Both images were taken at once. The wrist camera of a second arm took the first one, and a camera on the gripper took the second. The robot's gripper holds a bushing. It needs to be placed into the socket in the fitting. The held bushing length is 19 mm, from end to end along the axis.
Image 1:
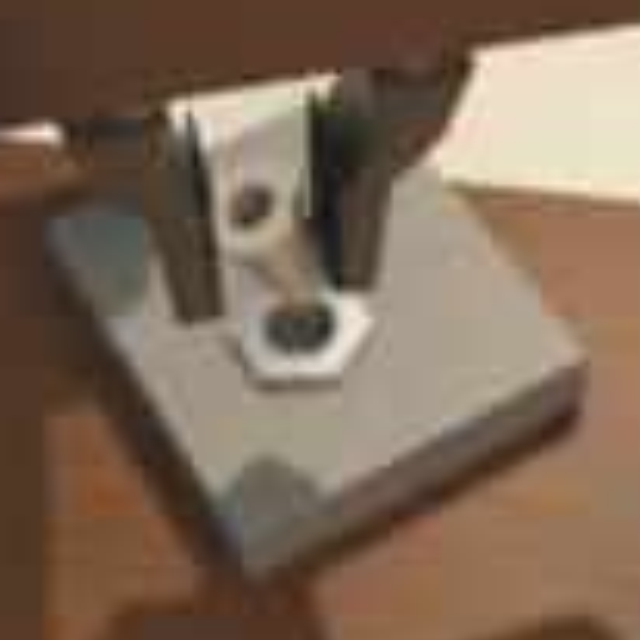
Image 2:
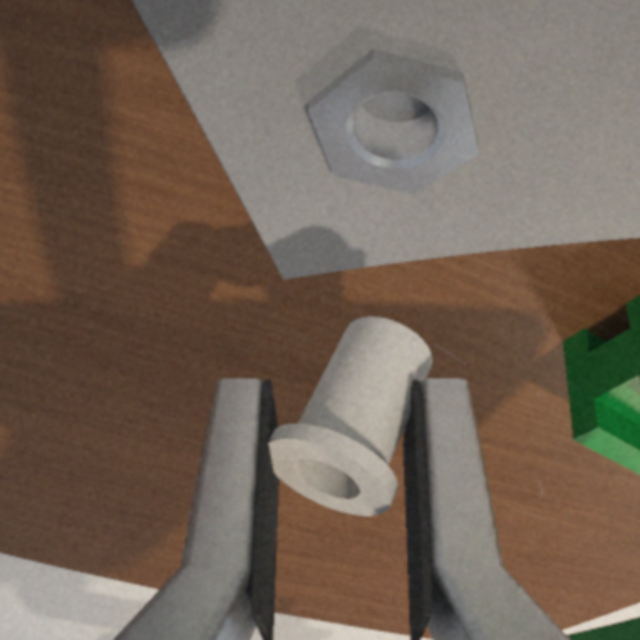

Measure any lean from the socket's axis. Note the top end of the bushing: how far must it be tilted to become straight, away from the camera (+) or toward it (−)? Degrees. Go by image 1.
2°
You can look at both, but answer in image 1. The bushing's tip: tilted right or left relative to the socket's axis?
Right
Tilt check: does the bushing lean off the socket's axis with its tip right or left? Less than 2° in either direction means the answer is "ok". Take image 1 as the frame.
Right
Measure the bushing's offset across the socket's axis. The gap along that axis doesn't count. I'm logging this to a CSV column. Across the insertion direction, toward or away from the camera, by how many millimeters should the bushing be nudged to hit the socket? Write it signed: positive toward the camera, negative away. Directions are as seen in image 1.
-11.5
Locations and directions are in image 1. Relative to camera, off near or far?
Near
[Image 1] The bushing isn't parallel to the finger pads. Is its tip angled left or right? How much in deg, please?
Right, 23°
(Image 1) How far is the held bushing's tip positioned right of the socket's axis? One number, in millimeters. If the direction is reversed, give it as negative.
1.6
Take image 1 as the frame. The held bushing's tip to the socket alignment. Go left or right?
Left
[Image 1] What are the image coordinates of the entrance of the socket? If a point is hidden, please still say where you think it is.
(299, 323)
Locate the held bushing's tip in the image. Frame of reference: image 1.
(302, 274)
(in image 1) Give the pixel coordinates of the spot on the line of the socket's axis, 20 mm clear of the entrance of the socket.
(288, 250)
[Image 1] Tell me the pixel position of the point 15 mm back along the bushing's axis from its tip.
(261, 222)
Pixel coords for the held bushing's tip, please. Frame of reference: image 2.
(388, 348)
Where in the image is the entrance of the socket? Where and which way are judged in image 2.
(395, 131)
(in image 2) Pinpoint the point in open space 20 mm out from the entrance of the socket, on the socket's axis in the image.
(392, 232)
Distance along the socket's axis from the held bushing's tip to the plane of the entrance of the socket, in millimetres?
28.7 mm
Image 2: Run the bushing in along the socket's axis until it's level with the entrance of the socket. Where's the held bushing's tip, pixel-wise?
(394, 193)
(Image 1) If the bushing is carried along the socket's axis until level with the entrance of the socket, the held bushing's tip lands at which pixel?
(317, 379)
